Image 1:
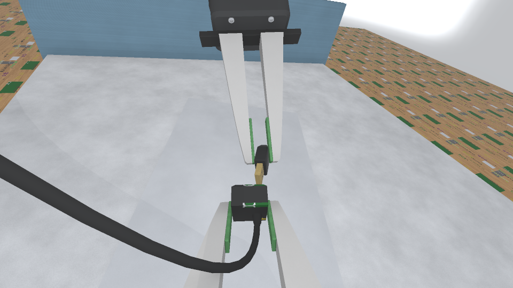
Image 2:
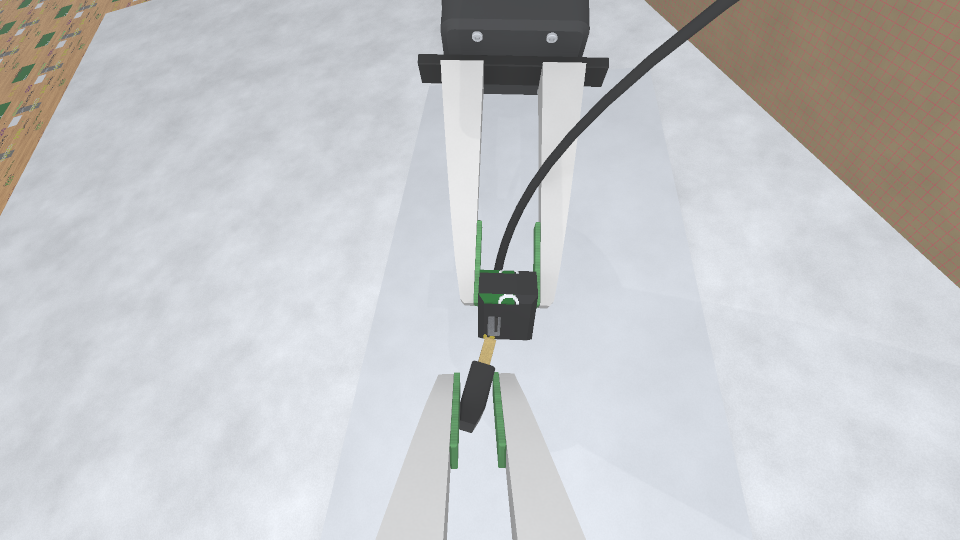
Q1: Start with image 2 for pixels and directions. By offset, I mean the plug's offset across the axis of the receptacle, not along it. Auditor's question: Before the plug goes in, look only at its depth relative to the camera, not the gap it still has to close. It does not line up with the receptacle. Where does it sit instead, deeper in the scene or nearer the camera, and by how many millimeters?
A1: Nearer the camera, 1.7 mm
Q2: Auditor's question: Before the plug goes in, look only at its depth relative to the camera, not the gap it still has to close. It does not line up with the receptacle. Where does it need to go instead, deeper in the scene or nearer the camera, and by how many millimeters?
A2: Deeper in the scene, 1.7 mm
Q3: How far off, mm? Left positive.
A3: 1.9 mm
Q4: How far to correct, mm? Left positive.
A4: -1.9 mm
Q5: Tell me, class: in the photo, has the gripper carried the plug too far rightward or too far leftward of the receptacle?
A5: It has carried it too far leftward.
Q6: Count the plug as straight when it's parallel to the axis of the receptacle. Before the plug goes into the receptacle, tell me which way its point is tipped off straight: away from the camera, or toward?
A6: Toward
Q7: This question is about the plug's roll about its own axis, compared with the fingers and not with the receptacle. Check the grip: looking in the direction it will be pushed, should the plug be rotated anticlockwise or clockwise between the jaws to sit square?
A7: It should be rotated anticlockwise between the jaws.
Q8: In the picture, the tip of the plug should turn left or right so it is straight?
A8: left
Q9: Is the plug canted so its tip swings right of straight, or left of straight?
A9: Right
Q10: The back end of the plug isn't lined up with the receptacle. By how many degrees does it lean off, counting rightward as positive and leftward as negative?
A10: -12°
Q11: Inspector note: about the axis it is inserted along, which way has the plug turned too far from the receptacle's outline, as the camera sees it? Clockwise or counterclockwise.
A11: clockwise
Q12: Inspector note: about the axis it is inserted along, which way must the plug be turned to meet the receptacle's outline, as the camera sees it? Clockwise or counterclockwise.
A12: counterclockwise
